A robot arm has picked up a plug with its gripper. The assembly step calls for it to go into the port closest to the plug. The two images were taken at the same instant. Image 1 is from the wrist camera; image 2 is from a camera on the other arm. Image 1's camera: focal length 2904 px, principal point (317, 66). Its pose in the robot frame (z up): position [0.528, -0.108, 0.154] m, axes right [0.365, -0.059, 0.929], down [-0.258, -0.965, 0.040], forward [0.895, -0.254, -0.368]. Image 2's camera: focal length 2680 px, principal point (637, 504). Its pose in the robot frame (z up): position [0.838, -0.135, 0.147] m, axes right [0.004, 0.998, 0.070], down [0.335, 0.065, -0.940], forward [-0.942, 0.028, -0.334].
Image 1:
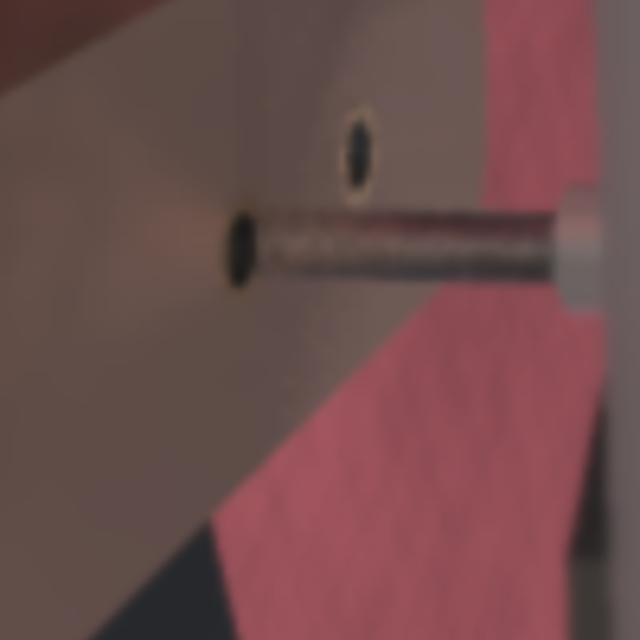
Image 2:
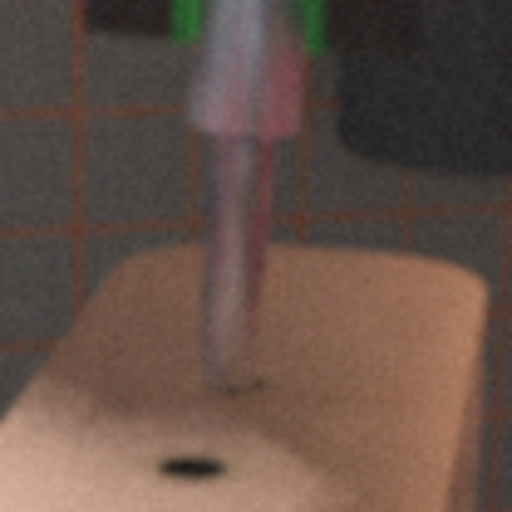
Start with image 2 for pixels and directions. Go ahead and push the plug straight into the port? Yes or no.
No. Swing the plug's rear end 3° to the left, pivoting on its tip. Shift the plug 2.0 mm away from the viewer. Then push it straight in.
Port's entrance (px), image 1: (240, 250)
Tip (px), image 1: (259, 242)
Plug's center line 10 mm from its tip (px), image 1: (430, 245)
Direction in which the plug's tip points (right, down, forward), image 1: [-0.93, 0.01, 0.37]
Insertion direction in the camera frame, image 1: [-0.93, -0.04, 0.37]
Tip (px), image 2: (226, 387)
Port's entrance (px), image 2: (233, 382)
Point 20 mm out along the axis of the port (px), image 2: (239, 90)
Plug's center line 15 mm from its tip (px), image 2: (241, 170)
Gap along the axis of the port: 0.2 mm
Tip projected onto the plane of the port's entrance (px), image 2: (226, 390)
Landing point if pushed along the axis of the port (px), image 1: (255, 242)
